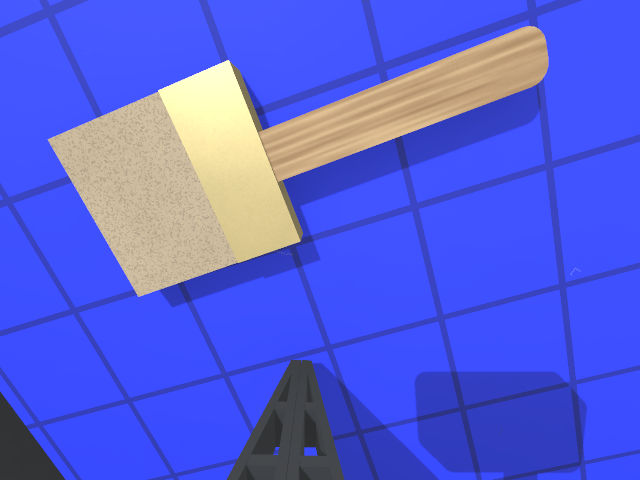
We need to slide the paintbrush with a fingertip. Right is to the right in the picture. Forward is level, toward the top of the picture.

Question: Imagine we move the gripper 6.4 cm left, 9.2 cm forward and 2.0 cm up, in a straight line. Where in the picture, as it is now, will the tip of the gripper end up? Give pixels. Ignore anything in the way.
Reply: [84, 166]

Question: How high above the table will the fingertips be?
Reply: 2.8 cm

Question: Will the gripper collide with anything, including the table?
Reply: No
